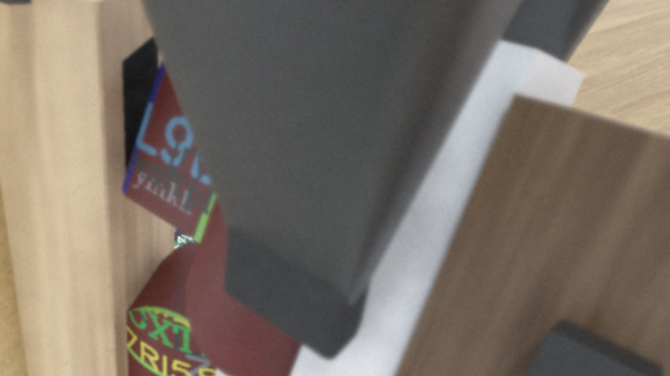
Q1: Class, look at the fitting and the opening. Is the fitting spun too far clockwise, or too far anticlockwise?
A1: clockwise
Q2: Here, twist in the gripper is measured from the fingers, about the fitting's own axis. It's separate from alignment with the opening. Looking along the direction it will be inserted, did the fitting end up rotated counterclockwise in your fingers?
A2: No
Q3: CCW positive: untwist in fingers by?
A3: +25°
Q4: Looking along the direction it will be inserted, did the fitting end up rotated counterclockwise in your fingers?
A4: No
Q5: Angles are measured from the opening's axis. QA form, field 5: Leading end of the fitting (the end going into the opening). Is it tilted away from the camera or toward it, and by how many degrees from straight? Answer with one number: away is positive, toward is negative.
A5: 14°
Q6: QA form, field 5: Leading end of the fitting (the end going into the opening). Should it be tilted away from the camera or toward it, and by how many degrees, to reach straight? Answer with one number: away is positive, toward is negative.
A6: -14°
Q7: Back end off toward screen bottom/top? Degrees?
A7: Toward screen bottom, 10°
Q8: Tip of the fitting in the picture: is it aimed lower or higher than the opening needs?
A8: higher
